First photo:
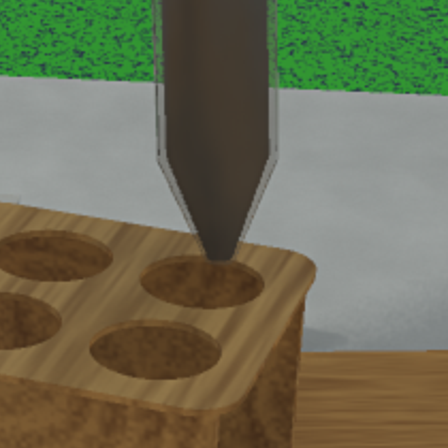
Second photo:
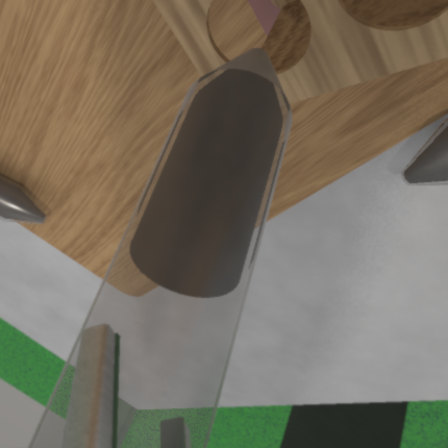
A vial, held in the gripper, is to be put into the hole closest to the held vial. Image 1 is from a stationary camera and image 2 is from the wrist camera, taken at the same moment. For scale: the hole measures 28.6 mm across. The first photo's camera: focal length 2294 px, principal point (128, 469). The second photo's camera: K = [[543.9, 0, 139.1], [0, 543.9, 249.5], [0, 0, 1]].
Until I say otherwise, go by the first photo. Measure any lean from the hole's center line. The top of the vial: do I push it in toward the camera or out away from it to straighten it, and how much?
In toward the camera, 3 degrees

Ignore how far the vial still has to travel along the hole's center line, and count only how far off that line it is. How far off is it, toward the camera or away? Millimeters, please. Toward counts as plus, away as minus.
-5 mm

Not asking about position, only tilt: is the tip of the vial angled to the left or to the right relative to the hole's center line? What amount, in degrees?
5 degrees right
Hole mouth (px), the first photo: (202, 281)
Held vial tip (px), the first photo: (220, 260)
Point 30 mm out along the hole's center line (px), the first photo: (209, 158)
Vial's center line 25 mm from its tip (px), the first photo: (217, 156)
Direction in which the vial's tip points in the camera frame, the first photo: [0.04, 0.89, 0.45]
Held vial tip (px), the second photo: (256, 58)
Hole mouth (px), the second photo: (256, 30)
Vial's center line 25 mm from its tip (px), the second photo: (235, 117)
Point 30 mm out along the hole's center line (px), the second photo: (219, 100)
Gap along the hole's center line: 3 mm
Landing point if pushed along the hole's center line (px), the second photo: (259, 52)
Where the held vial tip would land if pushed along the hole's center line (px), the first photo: (219, 272)
